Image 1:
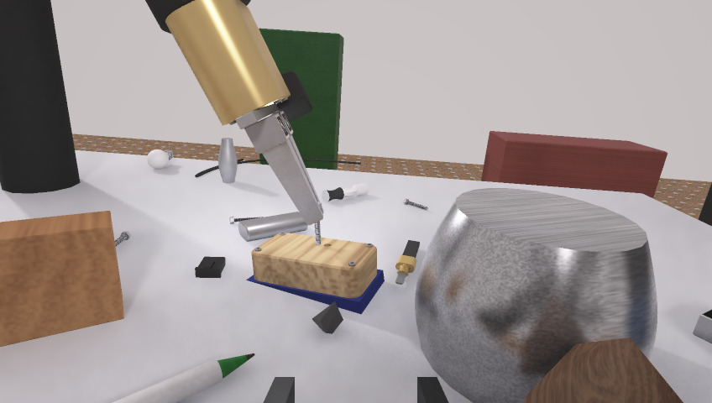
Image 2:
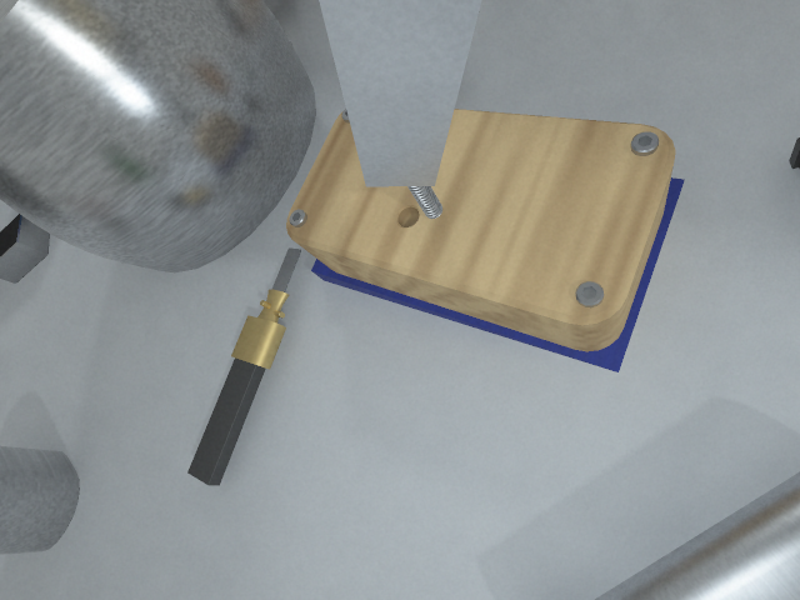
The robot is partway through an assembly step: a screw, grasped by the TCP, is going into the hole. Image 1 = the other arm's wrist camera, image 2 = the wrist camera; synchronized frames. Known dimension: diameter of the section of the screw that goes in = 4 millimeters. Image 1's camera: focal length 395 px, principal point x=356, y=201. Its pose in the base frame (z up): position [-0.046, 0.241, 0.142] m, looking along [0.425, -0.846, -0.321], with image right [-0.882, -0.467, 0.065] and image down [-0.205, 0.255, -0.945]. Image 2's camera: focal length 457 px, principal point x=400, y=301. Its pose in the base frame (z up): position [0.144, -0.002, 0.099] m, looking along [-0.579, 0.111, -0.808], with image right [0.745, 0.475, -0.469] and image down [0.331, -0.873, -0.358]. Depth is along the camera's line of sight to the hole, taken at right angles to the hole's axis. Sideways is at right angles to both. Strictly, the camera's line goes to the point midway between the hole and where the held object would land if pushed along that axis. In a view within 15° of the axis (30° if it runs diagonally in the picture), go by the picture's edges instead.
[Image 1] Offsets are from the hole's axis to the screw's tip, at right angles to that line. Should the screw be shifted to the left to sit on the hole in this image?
No
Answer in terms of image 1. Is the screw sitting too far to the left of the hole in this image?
Yes
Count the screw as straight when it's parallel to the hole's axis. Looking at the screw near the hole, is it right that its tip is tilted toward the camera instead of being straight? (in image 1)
No
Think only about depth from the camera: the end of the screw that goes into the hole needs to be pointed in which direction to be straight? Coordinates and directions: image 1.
Toward the camera
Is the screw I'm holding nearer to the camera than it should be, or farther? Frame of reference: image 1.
It's farther than it should be.
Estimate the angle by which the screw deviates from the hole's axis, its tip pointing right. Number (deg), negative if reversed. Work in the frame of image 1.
0
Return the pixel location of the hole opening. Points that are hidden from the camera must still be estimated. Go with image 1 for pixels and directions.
x=327, y=244
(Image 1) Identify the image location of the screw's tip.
x=318, y=243
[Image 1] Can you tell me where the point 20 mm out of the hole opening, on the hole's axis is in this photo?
x=326, y=217
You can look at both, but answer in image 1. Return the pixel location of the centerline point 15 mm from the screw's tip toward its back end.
x=317, y=223
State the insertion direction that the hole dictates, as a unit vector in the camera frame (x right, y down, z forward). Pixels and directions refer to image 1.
[0.03, 0.96, 0.29]
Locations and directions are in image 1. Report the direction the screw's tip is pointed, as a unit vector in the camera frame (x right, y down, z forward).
[0.02, 0.94, 0.33]
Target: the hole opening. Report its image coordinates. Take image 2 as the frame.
x=407, y=216
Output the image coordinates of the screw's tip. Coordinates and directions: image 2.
x=434, y=211
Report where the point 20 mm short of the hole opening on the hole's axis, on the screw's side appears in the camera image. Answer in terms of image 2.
x=366, y=161
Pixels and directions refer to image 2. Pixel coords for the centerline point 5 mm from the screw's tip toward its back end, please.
x=426, y=198
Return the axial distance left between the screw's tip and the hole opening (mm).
0.8 mm
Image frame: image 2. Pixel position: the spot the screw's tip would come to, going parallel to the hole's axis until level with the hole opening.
x=435, y=213
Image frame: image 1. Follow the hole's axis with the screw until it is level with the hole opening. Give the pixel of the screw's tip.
x=318, y=244
